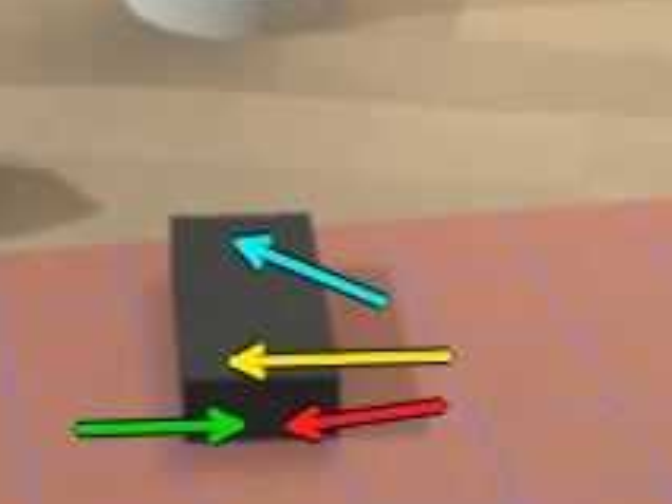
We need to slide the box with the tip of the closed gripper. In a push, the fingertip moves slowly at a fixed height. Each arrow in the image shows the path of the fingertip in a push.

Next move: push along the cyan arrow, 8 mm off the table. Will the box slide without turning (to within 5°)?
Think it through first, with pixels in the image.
The push goes from [382, 301] to [239, 242].
In the image, it goes mostly left.
The center of mass is at [250, 321]. Projected to the push's height, it's at [250, 327].
The push's line passes above the center of mass.
Pushing left, above the center of mass, turns it counterclockwise.
Answer: No.
